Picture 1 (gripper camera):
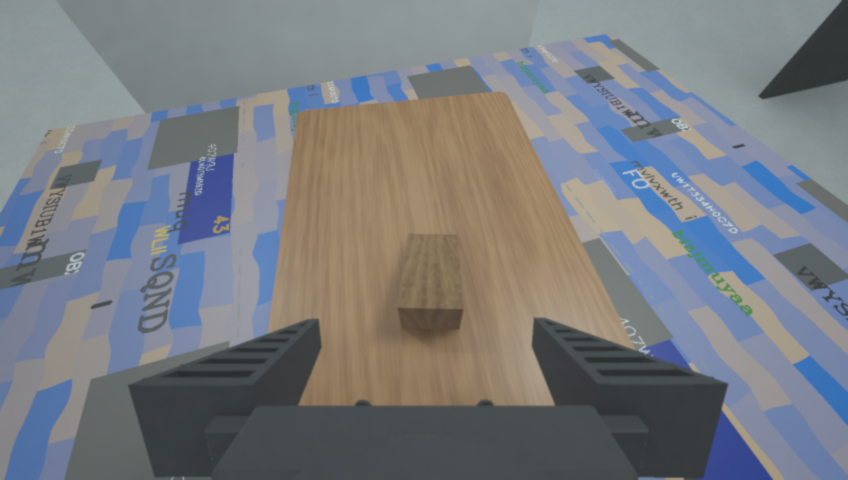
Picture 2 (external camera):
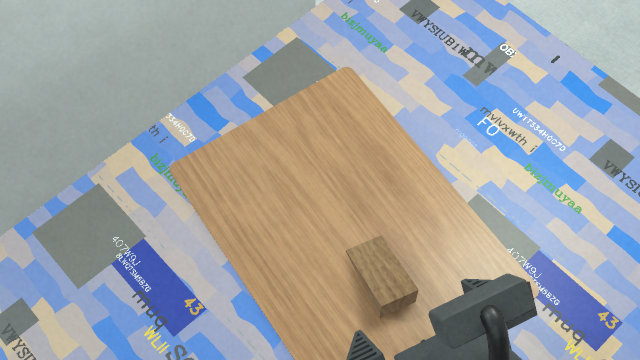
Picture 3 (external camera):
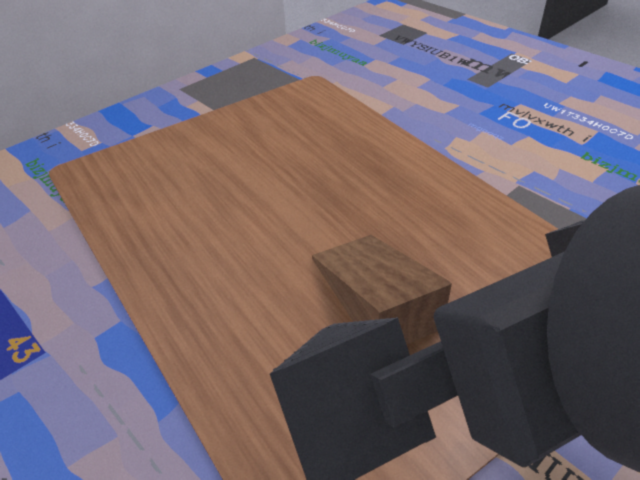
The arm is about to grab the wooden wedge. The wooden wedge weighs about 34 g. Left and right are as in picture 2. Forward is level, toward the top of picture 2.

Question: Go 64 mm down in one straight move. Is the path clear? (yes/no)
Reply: no
